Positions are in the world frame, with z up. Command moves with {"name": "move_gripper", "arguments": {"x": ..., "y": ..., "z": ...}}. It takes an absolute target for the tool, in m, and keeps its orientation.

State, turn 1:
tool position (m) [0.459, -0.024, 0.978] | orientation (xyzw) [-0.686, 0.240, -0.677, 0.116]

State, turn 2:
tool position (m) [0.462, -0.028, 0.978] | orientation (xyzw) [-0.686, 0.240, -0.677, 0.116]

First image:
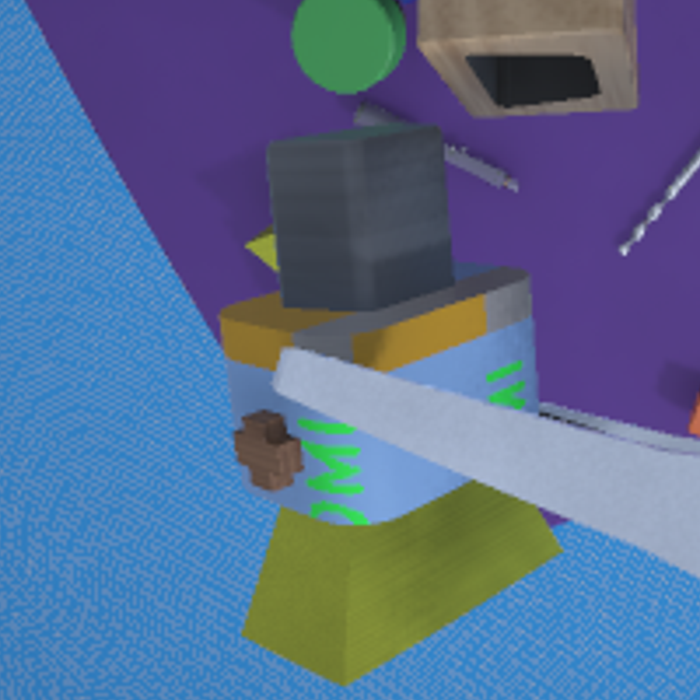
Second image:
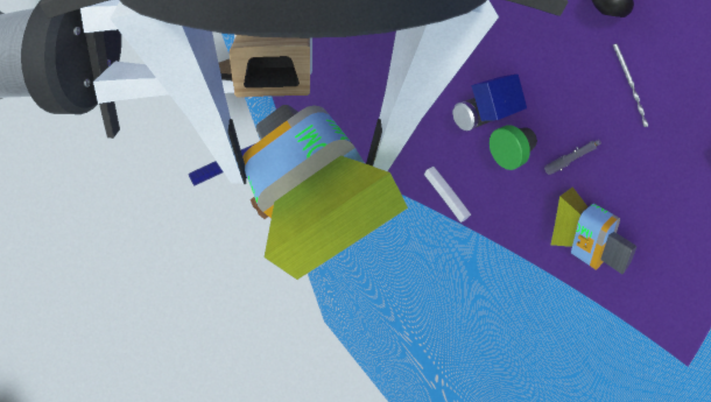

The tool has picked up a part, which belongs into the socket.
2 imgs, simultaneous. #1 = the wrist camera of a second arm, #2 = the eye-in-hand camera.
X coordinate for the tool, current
0.462

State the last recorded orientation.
[-0.686, 0.240, -0.677, 0.116]
